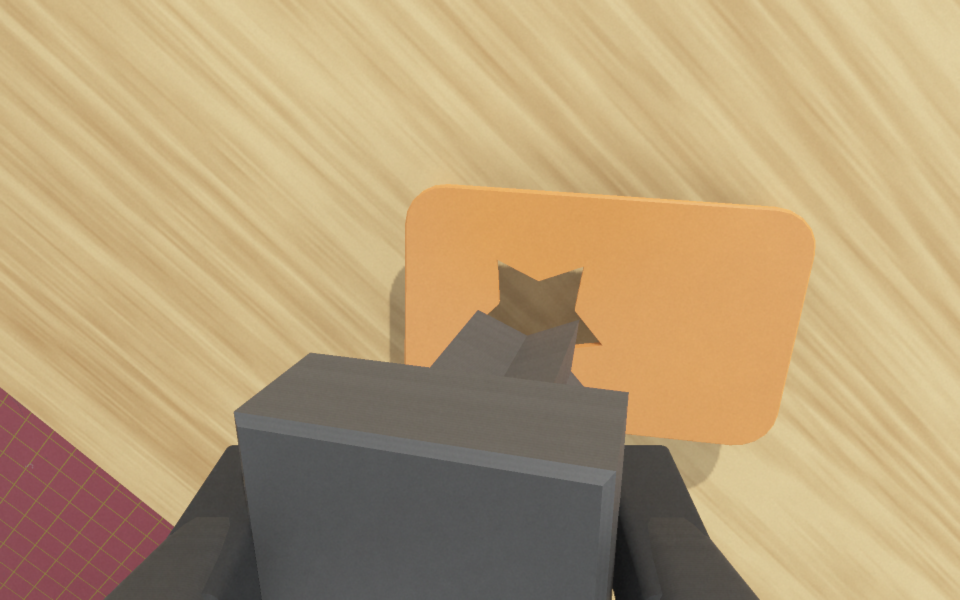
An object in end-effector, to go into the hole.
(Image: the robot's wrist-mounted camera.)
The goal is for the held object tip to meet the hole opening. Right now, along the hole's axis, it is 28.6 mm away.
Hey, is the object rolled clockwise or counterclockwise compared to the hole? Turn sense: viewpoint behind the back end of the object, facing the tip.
Counterclockwise
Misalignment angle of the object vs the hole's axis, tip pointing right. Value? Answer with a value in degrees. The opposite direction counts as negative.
8
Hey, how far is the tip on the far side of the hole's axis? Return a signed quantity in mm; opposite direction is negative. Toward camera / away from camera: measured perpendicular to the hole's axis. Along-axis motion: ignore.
0
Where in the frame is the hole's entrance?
(535, 318)
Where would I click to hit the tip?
(527, 376)
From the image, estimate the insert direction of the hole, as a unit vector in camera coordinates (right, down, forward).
[0.13, -0.34, 0.93]
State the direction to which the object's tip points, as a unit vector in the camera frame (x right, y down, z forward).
[0.27, -0.32, 0.91]
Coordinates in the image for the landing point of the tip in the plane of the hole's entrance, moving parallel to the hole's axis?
(535, 317)
